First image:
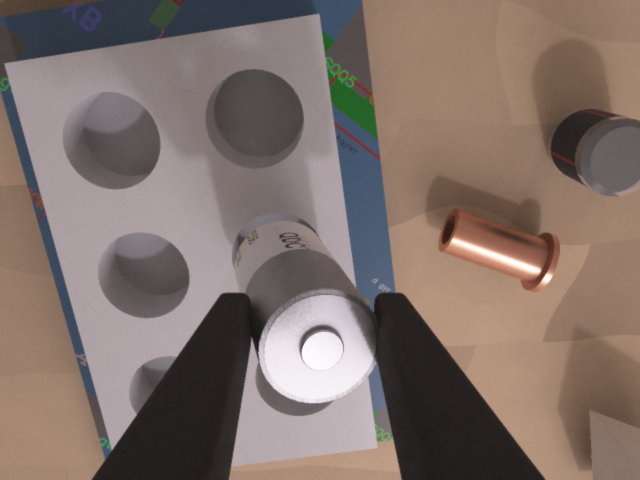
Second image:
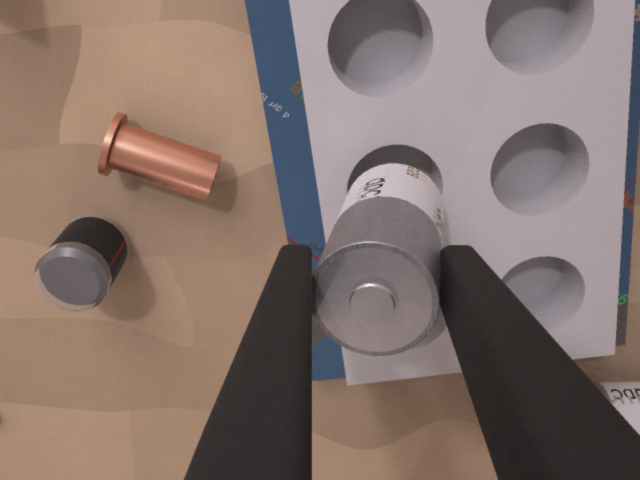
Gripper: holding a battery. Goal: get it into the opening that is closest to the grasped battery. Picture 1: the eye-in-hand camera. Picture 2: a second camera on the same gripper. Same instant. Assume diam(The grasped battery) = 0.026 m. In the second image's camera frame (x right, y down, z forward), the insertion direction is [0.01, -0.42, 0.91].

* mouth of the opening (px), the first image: (278, 257)
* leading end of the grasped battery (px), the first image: (281, 266)
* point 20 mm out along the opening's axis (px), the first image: (275, 282)
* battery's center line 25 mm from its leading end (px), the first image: (298, 300)
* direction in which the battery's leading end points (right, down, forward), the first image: [-0.19, -0.30, 0.93]
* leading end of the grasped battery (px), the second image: (393, 209)
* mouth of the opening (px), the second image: (394, 191)
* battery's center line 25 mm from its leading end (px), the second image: (384, 249)
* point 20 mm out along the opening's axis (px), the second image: (403, 218)
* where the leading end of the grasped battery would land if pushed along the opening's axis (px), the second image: (389, 195)
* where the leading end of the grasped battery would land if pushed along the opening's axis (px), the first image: (282, 253)

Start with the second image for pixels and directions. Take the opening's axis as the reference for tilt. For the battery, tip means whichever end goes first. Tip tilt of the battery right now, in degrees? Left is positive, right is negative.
-11°

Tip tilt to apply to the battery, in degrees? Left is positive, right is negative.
+11°

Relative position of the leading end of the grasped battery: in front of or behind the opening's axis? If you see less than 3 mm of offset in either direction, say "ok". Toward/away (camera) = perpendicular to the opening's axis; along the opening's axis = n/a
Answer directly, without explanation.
ok

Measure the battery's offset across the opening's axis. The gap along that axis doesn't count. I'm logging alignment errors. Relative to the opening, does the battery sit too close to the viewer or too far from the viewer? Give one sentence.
It sits too far from the viewer.

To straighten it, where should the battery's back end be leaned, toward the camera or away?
It should be leaned away from the camera.

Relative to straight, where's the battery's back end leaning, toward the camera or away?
It's leaning toward the camera.
